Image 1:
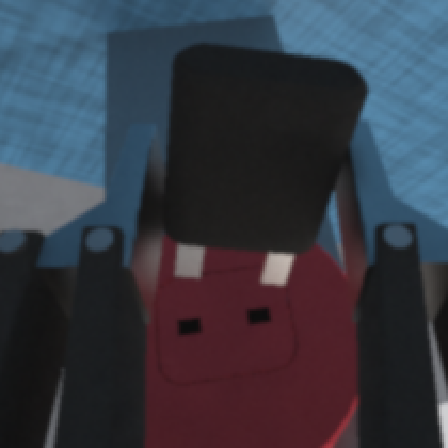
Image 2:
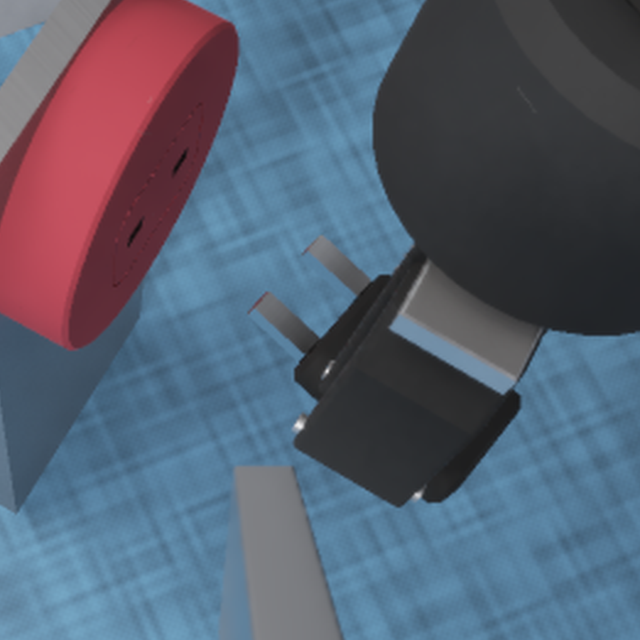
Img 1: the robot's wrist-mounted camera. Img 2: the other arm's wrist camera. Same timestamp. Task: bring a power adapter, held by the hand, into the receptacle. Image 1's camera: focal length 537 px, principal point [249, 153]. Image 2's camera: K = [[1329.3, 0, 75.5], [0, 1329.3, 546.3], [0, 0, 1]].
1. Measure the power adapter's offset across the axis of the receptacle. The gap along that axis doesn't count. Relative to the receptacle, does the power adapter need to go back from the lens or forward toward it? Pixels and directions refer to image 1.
Back from the lens, 1.3 mm.
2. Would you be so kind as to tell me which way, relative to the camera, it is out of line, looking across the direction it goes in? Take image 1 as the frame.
Toward the camera
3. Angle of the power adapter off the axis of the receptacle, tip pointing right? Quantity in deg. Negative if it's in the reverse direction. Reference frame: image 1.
-11
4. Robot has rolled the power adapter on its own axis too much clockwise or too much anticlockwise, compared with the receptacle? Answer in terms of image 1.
clockwise
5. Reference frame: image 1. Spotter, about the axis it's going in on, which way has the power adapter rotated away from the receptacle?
Clockwise
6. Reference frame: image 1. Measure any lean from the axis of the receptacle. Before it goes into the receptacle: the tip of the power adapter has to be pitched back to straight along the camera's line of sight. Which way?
Away from the lens
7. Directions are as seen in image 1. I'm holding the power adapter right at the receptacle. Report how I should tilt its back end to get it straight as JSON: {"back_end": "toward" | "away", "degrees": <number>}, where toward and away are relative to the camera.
{"back_end": "toward", "degrees": 11}
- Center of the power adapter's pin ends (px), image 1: [230, 275]
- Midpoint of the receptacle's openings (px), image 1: [224, 321]
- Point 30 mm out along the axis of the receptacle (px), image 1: [219, 282]
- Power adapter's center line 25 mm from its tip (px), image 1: [243, 209]
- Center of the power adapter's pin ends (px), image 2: [283, 273]
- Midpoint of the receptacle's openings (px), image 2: [157, 197]
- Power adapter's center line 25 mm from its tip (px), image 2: [360, 344]
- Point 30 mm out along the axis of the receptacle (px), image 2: [266, 253]
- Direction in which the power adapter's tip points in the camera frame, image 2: [-0.74, -0.68, -0.01]
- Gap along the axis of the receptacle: 36.2 mm
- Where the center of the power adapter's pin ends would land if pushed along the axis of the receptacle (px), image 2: [151, 203]
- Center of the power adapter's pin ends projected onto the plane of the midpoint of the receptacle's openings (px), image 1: [234, 323]
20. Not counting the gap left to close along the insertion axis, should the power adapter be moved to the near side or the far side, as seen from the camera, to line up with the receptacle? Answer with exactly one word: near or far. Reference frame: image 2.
far
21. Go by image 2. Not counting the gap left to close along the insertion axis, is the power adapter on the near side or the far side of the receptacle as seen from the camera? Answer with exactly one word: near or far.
near
